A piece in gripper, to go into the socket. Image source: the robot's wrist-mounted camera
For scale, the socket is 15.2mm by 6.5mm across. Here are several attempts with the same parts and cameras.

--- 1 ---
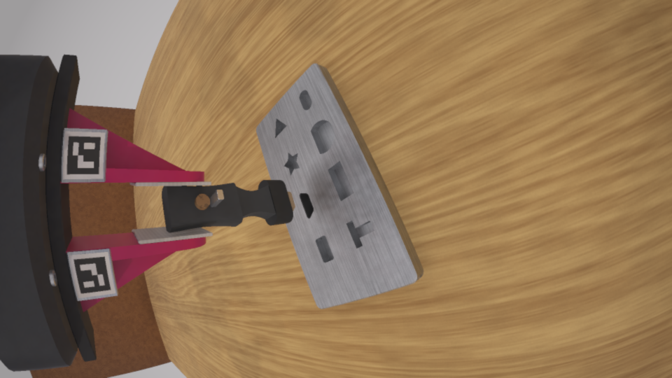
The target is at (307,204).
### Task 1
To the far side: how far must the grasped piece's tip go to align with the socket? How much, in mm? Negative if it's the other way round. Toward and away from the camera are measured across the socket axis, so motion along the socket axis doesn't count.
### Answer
-0.9
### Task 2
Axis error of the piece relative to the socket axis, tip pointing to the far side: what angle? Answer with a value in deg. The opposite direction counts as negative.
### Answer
0
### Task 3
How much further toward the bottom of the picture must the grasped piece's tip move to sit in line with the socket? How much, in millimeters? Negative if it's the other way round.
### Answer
2.5
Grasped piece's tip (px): (290,200)
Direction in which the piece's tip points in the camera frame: [0.63, -0.02, 0.77]

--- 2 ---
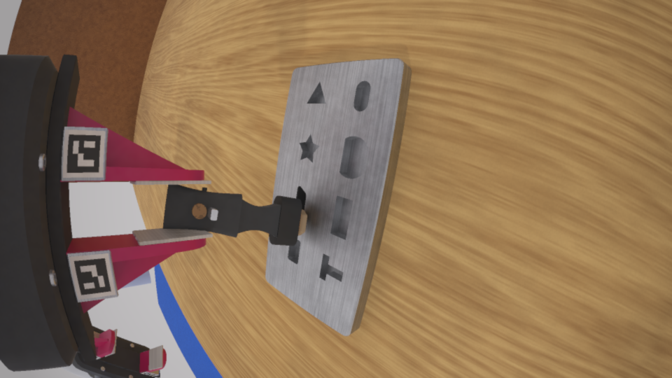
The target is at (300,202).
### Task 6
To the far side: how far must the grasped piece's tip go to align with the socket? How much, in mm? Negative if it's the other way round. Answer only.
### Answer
2.8
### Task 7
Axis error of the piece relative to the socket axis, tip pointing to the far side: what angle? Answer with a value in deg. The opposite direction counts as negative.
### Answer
-13
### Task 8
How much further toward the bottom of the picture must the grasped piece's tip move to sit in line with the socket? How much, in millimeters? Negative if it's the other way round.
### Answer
-11.2
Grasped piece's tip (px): (304,223)
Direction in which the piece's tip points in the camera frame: [0.80, 0.16, 0.58]

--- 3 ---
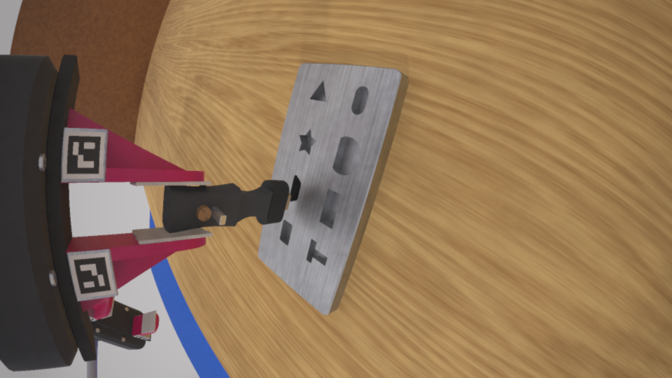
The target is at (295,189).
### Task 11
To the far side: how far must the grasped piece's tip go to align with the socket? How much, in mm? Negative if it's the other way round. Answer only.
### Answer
-0.8
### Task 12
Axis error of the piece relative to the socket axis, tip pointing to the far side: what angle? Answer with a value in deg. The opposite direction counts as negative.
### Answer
4
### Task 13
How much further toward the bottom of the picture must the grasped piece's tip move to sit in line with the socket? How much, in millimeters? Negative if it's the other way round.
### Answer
-6.3
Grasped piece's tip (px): (286,201)
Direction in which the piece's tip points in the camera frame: [0.58, -0.02, 0.81]

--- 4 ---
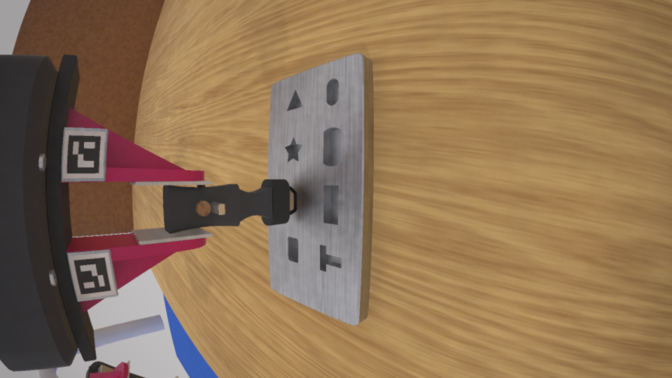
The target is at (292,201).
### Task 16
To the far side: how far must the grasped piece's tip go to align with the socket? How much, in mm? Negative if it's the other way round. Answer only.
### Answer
0.0
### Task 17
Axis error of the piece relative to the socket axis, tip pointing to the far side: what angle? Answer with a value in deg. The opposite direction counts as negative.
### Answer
0
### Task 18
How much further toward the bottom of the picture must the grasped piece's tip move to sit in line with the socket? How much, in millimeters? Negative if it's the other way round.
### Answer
0.1
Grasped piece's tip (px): (290,200)
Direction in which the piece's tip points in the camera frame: [0.63, -0.02, 0.77]

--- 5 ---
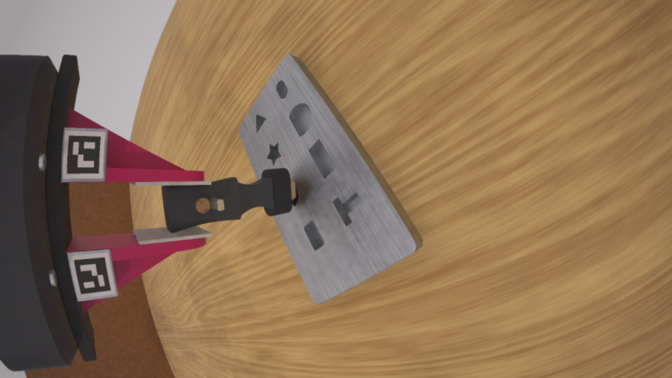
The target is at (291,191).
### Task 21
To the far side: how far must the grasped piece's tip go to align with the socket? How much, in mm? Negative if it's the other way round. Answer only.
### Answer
1.8
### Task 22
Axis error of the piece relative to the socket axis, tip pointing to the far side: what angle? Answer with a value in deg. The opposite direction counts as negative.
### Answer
-2
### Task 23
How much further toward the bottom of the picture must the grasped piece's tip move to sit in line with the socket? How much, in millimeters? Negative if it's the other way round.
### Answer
1.2
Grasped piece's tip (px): (292,189)
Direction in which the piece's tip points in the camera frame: [0.66, -0.12, 0.74]

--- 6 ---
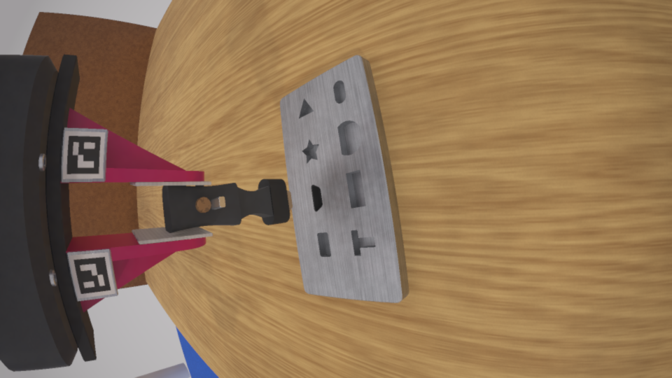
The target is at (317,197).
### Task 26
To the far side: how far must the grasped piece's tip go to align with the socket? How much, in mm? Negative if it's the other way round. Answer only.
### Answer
-5.9
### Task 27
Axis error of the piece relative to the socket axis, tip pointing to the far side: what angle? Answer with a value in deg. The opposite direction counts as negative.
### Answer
2
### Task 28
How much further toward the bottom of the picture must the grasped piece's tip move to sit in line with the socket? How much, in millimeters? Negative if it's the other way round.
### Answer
-0.5
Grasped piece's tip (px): (289,200)
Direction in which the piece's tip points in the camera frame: [0.61, -0.02, 0.79]

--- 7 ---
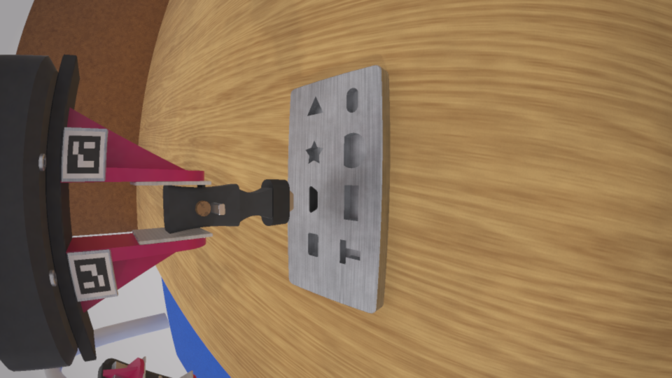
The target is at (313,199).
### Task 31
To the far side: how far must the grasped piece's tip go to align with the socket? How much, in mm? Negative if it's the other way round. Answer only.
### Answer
0.0
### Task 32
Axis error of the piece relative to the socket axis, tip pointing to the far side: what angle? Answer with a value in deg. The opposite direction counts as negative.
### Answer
0
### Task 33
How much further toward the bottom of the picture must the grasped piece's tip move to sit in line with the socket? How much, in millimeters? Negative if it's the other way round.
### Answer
0.0
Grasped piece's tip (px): (290,201)
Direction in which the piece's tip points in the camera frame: [0.63, -0.02, 0.77]

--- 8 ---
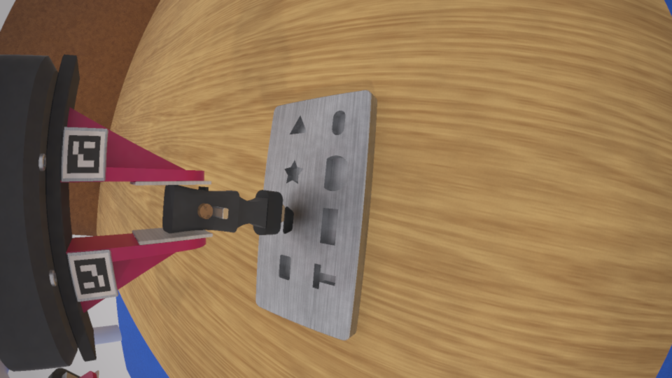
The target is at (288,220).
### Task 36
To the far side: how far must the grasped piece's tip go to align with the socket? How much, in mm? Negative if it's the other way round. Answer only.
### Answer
-1.9
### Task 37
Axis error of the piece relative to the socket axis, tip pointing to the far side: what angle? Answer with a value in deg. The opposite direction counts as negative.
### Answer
0
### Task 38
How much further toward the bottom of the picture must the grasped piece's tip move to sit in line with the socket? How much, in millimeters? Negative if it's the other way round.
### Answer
4.1
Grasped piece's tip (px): (281,213)
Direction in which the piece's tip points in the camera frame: [0.51, 0.09, 0.85]
